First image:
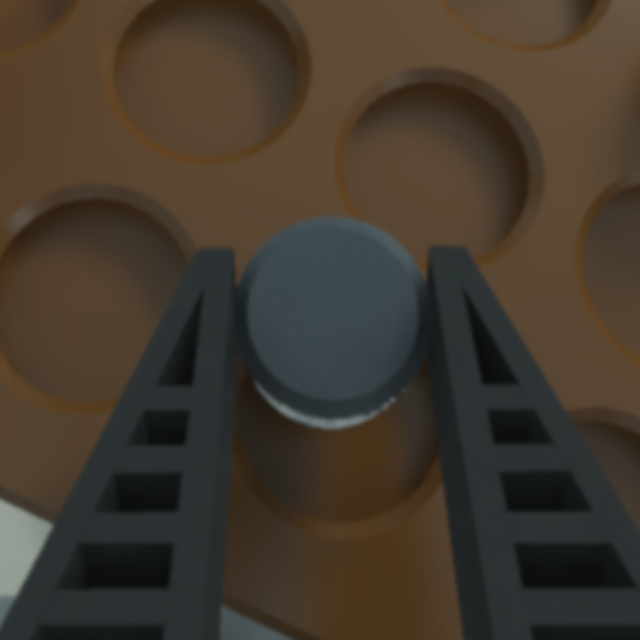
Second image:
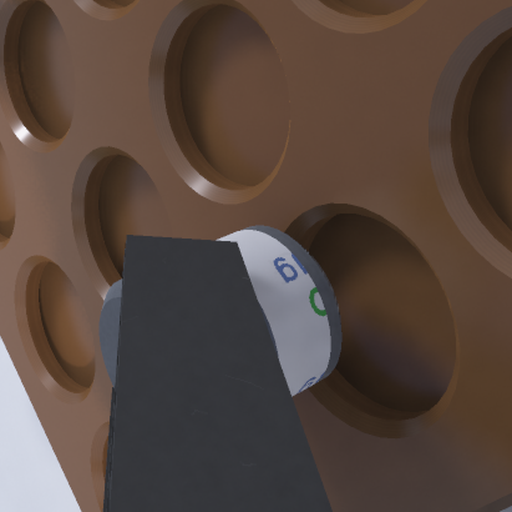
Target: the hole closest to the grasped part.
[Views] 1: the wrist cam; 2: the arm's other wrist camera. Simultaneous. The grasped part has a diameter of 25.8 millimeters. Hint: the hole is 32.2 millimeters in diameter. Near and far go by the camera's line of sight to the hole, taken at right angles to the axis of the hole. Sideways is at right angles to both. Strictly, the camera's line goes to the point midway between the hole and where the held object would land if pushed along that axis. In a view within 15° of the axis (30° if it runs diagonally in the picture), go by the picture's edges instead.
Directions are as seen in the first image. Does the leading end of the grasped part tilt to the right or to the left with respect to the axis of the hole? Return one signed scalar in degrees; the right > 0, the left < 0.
6
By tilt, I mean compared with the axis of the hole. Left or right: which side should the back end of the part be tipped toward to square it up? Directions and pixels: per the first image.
Right
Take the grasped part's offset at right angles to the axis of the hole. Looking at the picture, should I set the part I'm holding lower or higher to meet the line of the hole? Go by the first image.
lower
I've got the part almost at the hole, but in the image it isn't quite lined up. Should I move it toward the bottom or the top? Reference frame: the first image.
bottom
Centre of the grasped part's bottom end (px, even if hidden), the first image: x=329, y=340
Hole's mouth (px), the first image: x=343, y=410
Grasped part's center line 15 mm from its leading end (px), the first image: x=330, y=326
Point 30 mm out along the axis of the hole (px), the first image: x=375, y=395
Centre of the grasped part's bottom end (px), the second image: x=289, y=299
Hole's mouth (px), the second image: x=355, y=320
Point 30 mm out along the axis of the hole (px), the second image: x=205, y=383
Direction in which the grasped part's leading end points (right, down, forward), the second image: [0.82, -0.27, 0.51]
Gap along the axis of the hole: 3.5 mm
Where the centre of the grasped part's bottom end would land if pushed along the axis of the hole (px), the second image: x=304, y=293
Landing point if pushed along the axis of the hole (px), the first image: x=326, y=343
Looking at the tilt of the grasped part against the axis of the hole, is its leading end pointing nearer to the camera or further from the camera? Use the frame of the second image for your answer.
Nearer
